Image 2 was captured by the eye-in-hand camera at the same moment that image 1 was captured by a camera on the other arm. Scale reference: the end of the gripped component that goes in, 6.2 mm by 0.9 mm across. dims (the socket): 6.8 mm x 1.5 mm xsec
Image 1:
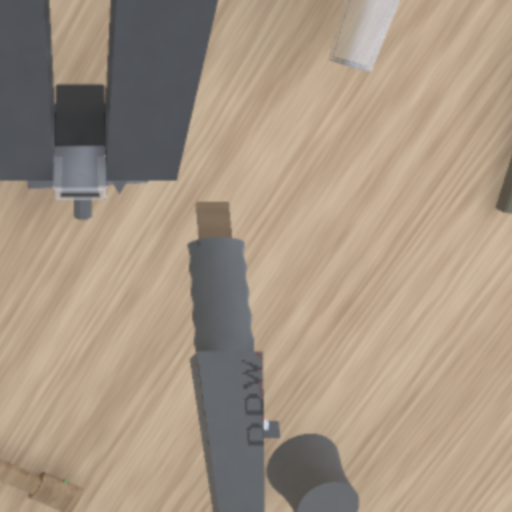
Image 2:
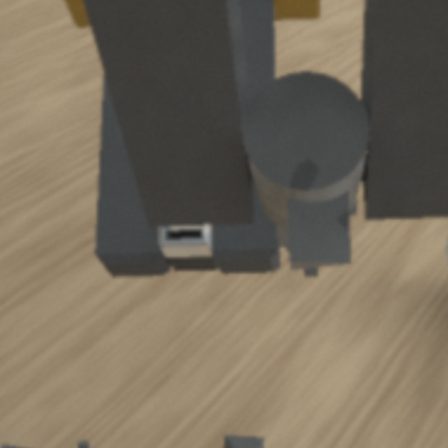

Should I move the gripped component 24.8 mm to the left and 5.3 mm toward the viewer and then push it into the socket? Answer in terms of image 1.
Not yet. Swing the gripped component's back end 5° toward the viewer, pivoting on its tip. Then make that move, and push it straight in.

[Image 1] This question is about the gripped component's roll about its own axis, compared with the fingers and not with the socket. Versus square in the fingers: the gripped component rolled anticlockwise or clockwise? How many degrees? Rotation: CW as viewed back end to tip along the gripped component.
0°
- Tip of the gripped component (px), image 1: (212, 202)
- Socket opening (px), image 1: (79, 195)
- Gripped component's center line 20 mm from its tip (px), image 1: (221, 308)
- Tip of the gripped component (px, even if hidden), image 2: (309, 243)
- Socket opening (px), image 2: (183, 234)
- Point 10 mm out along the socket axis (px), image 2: (177, 221)
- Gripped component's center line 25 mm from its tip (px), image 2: (309, 222)
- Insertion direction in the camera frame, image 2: [0.03, 0.33, 0.94]
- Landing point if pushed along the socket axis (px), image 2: (309, 243)
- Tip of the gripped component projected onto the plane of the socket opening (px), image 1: (212, 201)

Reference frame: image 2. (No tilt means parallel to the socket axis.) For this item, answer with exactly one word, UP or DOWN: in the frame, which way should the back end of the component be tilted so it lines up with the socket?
UP
